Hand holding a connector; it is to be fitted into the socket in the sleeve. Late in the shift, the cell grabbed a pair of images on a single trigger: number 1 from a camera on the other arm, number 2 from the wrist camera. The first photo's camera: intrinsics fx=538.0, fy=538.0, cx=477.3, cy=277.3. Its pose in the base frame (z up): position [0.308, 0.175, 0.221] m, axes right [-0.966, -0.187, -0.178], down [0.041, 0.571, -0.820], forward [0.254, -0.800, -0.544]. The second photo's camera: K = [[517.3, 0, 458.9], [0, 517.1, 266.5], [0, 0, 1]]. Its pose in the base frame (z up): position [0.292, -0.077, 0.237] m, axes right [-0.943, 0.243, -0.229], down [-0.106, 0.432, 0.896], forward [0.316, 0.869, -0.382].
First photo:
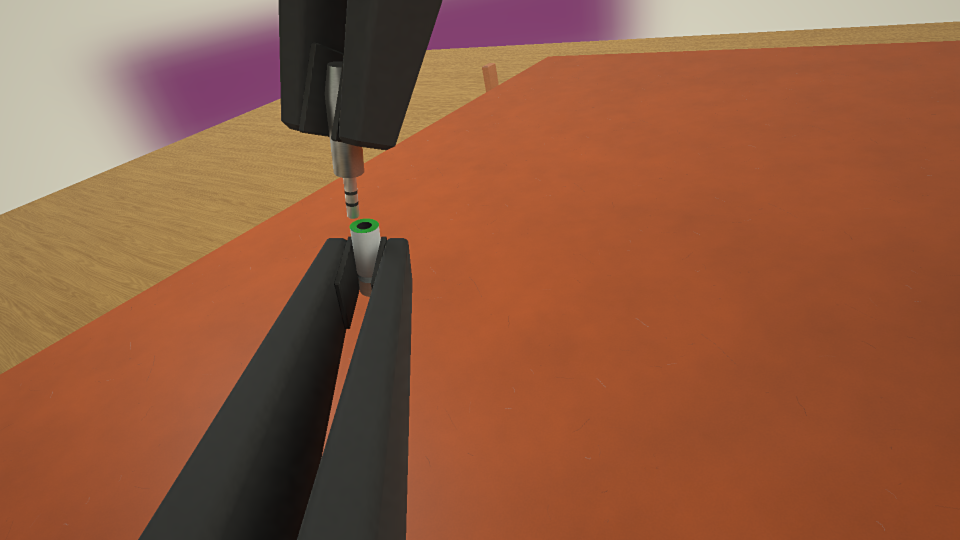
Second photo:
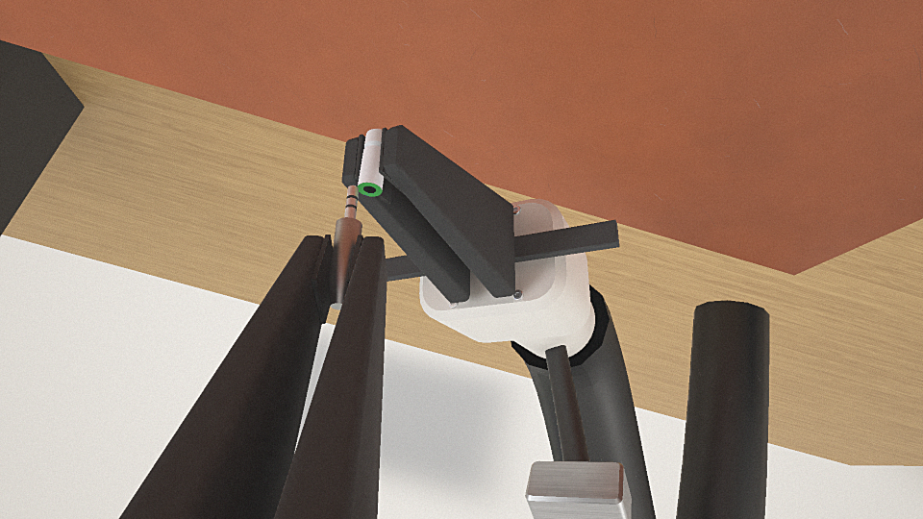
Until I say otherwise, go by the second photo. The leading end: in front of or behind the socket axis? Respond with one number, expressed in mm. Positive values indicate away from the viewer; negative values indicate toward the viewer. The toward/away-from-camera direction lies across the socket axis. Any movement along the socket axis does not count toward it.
-0.6
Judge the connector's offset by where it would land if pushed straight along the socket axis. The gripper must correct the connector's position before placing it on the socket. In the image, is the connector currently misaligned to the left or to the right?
To the left
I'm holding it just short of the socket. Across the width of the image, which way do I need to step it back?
To the right.
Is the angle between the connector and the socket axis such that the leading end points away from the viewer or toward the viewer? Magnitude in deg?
1° away
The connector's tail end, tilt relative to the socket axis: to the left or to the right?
right
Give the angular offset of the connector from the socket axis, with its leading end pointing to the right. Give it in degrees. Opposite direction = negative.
-3
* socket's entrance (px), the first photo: (364, 225)
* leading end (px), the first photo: (353, 216)
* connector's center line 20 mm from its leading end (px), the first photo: (347, 150)
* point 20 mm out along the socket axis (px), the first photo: (354, 158)
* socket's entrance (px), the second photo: (369, 189)
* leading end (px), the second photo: (353, 187)
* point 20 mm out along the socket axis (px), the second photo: (361, 243)
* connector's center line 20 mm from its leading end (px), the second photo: (347, 241)
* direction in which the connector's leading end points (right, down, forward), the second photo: [0.00, -0.90, 0.45]
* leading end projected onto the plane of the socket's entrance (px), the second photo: (353, 185)
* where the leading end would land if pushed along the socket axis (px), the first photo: (353, 219)
